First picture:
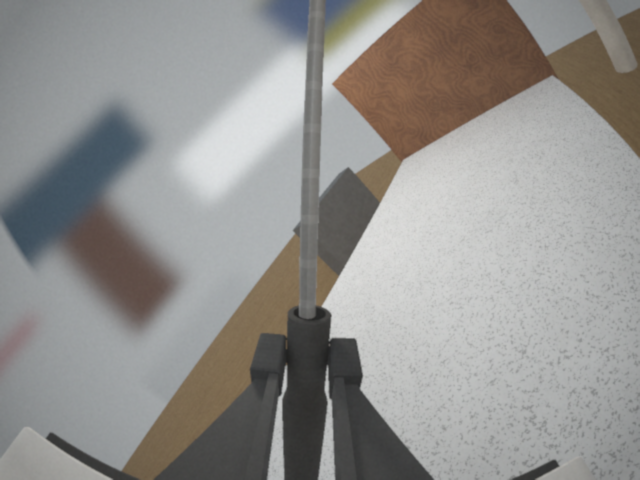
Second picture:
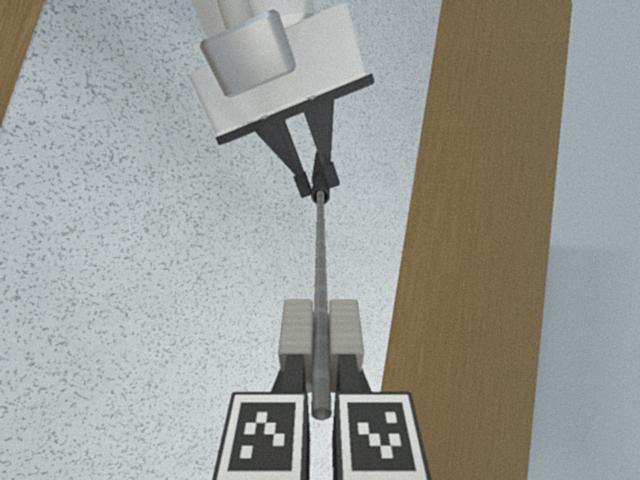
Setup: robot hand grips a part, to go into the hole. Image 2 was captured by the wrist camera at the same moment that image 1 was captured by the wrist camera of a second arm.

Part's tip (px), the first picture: [307, 314]
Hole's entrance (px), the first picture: [309, 312]
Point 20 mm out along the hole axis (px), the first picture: [313, 251]
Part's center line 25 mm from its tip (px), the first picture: [308, 234]
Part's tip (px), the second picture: [320, 193]
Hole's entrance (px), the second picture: [320, 196]
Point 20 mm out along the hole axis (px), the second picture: [319, 207]
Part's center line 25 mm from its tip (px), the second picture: [320, 206]
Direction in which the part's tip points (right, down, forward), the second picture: [0.00, -0.46, 0.89]
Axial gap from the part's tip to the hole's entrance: 0 mm
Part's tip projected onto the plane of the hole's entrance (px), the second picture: [320, 193]
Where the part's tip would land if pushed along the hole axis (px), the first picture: [307, 315]

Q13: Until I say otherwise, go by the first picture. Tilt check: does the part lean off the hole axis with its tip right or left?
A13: Right

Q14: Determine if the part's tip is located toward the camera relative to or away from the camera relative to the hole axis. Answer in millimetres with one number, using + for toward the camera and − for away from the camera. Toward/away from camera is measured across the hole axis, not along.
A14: 2

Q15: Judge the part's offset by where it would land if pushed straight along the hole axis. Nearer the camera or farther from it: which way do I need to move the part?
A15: Farther from it.

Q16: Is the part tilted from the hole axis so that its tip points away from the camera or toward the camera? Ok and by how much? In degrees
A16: Away, 1°
